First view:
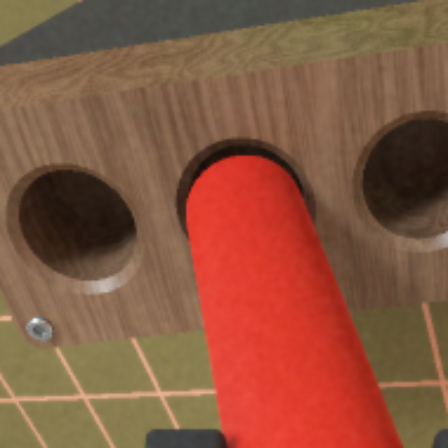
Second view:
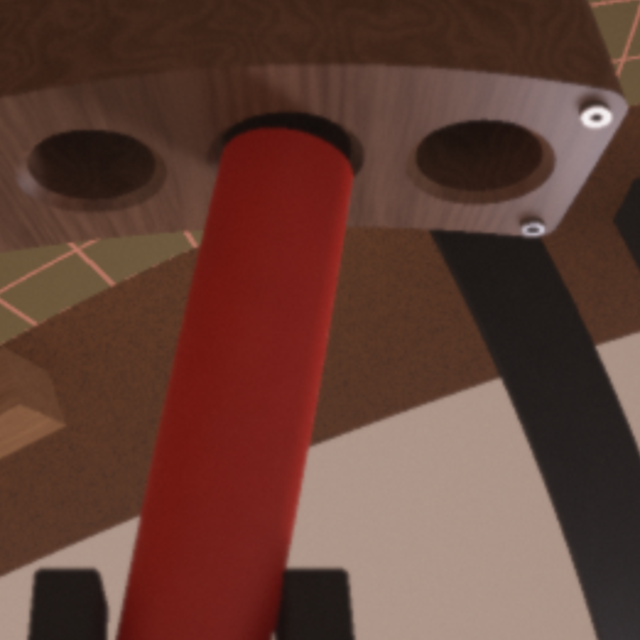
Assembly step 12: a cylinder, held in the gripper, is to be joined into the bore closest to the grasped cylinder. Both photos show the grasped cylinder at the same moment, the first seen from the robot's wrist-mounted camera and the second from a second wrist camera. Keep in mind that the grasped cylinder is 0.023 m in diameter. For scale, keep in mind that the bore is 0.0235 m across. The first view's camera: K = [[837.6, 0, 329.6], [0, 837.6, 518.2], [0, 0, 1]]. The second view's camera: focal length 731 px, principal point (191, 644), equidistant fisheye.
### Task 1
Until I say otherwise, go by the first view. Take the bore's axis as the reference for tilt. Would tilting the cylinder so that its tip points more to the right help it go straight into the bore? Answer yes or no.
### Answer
yes
